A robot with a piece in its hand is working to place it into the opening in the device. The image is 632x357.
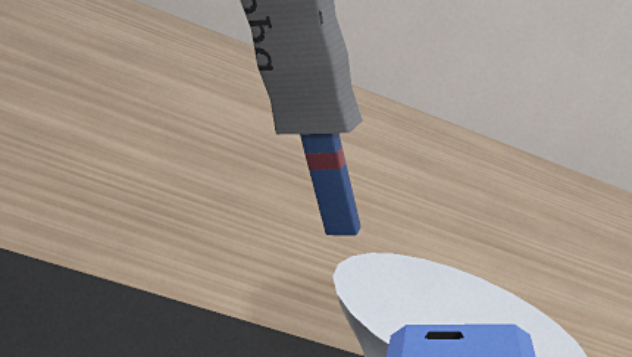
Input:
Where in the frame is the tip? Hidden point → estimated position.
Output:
(344, 231)
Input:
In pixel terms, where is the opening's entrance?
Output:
(444, 335)
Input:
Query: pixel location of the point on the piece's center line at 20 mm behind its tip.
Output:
(303, 63)
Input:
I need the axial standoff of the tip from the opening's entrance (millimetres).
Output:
12.2 mm
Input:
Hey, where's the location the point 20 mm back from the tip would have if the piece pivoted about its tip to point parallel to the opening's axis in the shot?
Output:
(338, 53)
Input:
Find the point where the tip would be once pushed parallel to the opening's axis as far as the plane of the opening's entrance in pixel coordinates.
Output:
(348, 329)
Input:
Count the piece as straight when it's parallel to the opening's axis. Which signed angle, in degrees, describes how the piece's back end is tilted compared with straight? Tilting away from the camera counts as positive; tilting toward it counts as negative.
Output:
-13°
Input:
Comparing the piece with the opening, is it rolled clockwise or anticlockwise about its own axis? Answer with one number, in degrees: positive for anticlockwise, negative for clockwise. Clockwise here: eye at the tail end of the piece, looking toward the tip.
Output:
-21
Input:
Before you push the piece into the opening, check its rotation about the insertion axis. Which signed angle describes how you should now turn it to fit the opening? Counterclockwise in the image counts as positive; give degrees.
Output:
+21°
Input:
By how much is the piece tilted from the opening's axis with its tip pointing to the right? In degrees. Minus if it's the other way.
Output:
10
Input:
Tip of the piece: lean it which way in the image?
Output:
Left
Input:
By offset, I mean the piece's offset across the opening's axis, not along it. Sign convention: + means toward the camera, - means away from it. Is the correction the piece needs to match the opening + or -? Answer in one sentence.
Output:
The correction is +.
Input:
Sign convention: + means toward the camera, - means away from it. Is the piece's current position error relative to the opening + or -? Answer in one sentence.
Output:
The error is -.
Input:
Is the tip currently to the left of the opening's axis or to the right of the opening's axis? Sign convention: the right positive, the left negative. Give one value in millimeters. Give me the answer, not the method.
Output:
-11.4
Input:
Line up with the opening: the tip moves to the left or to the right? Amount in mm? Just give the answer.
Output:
Right, 11.4 mm
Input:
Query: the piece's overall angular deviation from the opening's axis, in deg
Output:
16°
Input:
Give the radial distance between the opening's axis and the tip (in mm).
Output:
11.7 mm
